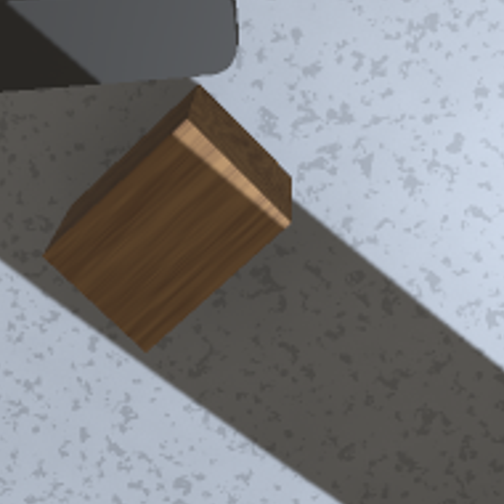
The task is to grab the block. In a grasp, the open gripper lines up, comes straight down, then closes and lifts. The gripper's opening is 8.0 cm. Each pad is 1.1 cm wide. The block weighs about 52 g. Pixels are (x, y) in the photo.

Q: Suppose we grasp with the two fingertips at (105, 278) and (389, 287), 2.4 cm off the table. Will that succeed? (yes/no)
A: no
